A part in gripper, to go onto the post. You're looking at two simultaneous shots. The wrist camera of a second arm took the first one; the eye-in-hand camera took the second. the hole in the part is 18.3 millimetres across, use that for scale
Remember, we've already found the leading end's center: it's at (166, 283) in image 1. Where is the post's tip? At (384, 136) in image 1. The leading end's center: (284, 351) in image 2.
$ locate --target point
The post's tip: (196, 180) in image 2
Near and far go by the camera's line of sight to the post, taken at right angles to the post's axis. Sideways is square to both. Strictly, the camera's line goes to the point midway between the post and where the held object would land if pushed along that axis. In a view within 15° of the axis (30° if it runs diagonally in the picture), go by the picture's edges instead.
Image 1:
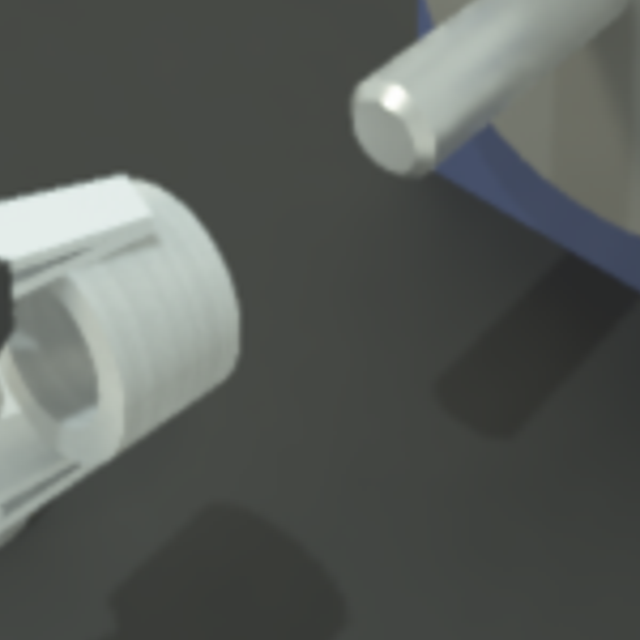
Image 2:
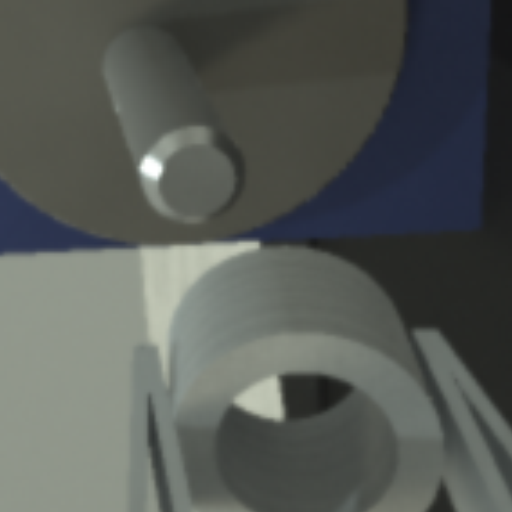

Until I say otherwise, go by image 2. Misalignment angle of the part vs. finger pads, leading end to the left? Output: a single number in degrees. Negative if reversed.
-8
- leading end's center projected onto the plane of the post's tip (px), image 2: (219, 211)
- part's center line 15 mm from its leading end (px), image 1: (71, 340)
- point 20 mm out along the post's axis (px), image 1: (285, 212)
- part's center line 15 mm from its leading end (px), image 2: (301, 432)
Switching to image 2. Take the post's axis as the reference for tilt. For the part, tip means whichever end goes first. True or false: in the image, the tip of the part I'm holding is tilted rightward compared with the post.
True
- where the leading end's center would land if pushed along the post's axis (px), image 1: (356, 137)
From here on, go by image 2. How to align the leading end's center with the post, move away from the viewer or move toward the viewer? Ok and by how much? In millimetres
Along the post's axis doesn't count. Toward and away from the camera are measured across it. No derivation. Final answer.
toward, 5.9 mm
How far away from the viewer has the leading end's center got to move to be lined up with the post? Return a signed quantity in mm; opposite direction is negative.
-5.9
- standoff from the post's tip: 36.6 mm
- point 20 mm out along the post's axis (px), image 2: (226, 245)
